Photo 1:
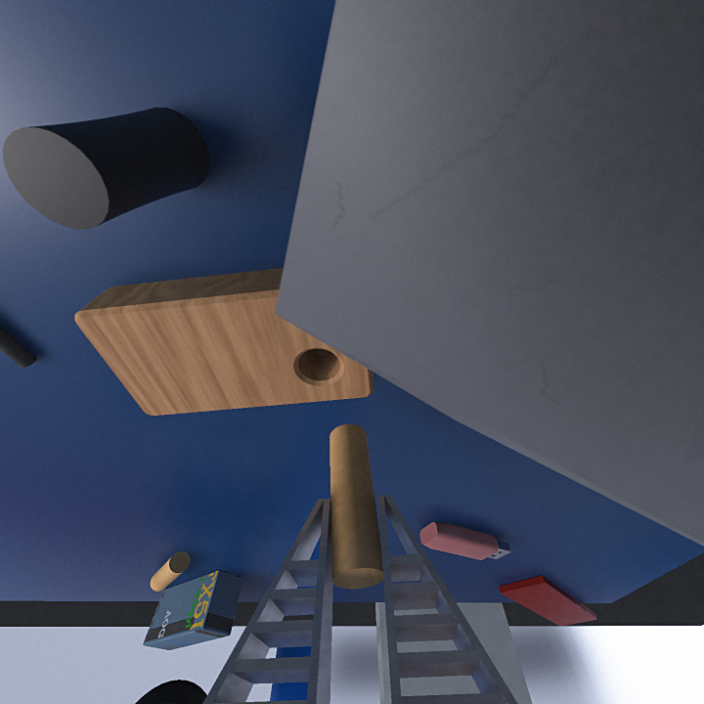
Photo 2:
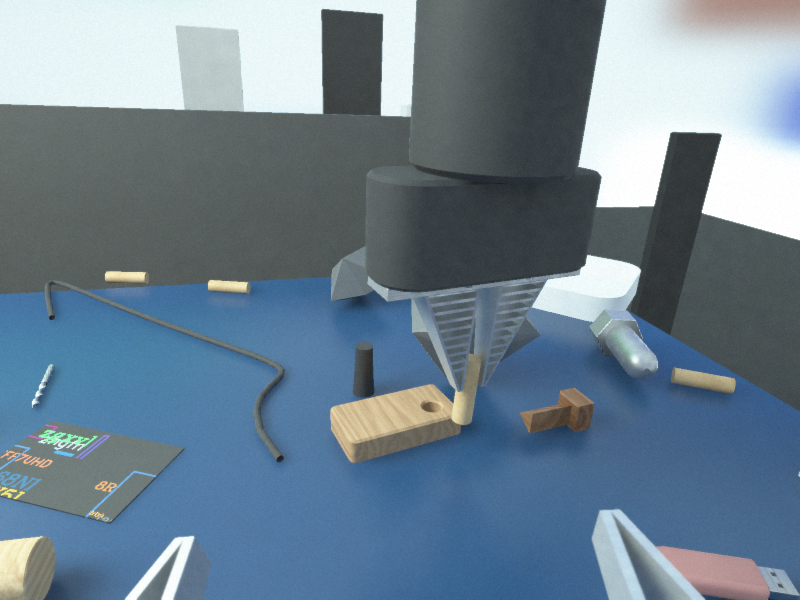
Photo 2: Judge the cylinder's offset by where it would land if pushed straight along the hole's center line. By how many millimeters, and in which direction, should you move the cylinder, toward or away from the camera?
16.9 mm away from the camera
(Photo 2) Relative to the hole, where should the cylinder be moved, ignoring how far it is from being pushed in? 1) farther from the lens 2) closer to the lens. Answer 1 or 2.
1
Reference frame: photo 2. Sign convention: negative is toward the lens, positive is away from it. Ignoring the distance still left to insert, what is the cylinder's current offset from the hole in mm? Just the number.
-16.9
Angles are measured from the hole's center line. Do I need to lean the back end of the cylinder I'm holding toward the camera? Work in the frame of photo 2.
Yes.
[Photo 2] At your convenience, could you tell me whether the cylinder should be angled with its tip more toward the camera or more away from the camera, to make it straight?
Away
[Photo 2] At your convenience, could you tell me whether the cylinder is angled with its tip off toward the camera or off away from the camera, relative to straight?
Toward
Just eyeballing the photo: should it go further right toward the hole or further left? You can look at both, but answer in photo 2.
It should go further left.
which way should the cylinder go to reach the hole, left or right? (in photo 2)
left
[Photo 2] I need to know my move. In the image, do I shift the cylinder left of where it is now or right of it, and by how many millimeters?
Left of it, 17.2 mm
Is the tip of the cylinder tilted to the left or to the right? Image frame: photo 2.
The tip is tilted to the left.
